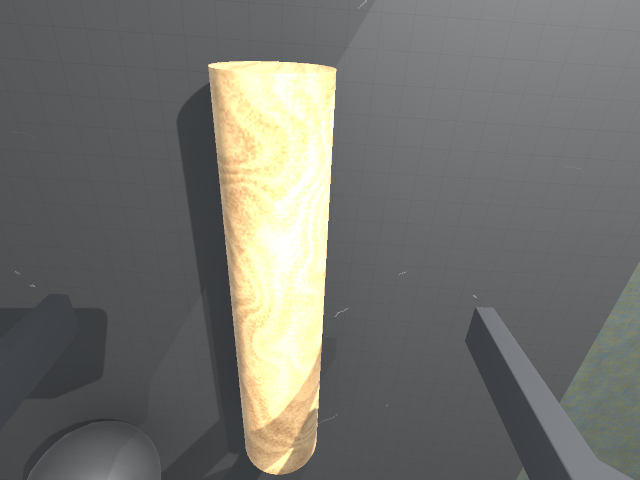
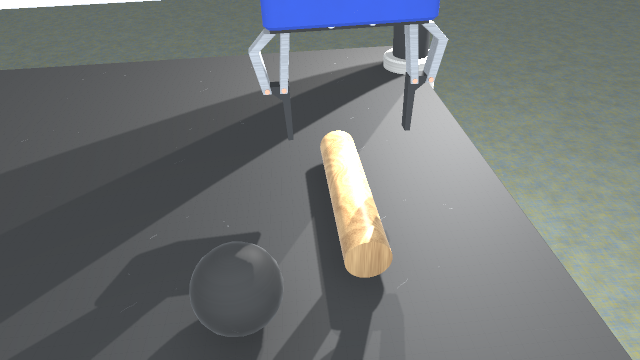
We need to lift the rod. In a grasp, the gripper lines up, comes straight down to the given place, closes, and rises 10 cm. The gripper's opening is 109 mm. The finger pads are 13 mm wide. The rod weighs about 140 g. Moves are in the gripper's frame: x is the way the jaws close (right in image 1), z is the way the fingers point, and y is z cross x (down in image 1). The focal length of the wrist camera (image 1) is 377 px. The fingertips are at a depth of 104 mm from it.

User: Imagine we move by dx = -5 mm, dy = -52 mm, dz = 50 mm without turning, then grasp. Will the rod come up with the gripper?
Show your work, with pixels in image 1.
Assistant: Open fingertips: [102, 83] and [440, 97]
Their height above the table: 18 mm
Way in: clear.
The fingers overlap it by 21 mm from their tips.
Width at the pads: 38 mm
Once gripped, the pads press on it head-on.
Weight: about 140 g
Center of mass: [278, 304], 87 mm horizontally from the middle of where it's gripped
The pads can hold that.
Answer: Yes.

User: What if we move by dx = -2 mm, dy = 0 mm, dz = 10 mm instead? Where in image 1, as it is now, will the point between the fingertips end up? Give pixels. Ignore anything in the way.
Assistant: [270, 296]

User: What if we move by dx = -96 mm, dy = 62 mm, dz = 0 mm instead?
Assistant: [3, 445]
